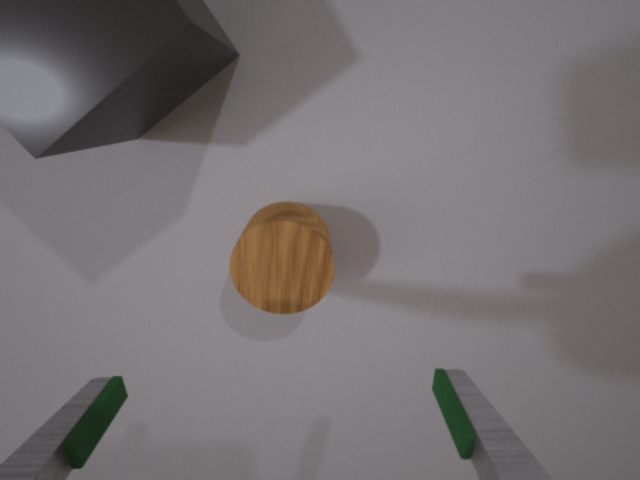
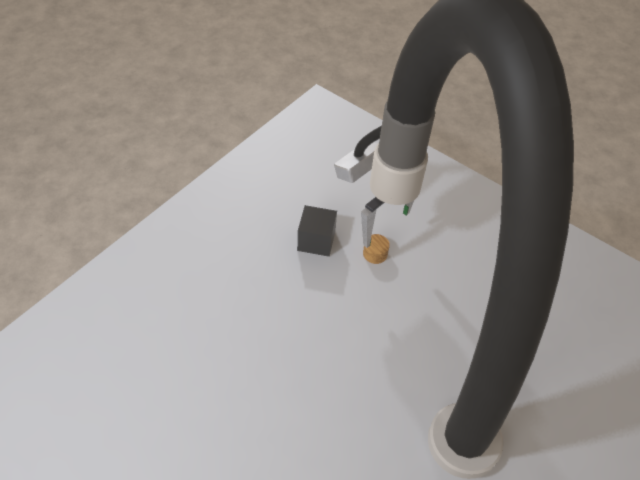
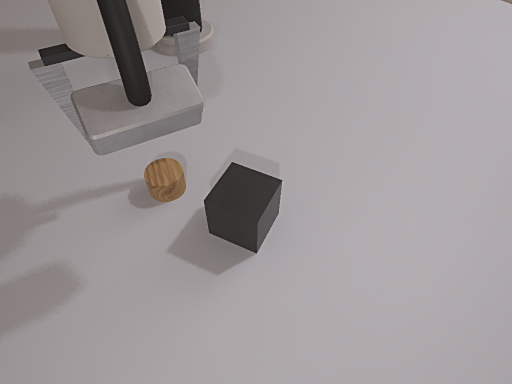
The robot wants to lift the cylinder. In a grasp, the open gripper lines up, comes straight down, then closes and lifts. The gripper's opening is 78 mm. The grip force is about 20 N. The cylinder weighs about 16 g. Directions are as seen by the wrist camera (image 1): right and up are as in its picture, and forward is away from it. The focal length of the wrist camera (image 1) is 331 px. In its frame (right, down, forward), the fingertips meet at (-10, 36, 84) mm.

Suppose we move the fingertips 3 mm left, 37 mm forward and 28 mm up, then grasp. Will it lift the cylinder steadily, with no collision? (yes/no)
yes

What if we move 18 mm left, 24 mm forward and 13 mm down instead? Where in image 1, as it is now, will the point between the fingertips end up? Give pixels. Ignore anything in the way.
(233, 391)

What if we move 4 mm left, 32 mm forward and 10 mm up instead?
(279, 314)

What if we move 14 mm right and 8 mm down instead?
(333, 412)

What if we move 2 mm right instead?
(287, 381)
